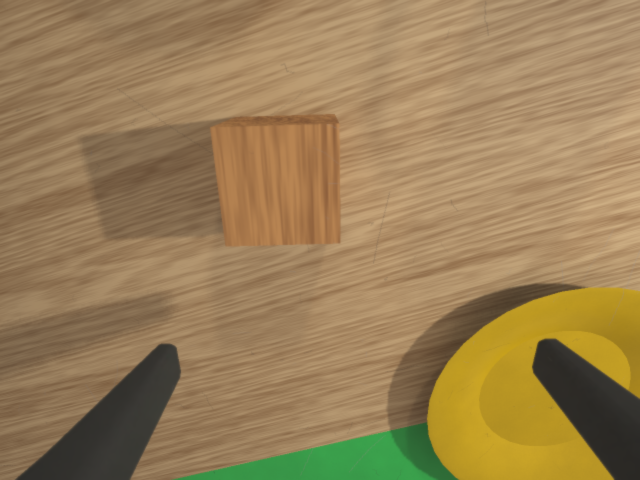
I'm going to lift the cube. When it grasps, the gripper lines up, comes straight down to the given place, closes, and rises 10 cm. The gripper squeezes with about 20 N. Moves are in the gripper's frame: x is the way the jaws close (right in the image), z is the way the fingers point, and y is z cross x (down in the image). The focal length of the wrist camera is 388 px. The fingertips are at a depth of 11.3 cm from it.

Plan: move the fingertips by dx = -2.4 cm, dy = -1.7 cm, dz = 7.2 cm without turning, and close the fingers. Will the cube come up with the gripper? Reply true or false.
true

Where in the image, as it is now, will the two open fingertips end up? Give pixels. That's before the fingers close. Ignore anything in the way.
[172, 222] and [404, 219]

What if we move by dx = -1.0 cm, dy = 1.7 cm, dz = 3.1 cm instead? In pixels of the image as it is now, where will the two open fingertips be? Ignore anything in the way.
[186, 343] and [457, 339]

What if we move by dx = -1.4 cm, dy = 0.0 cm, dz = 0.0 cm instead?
[129, 360] and [485, 355]

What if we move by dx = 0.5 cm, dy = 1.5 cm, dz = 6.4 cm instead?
[239, 293] and [466, 290]
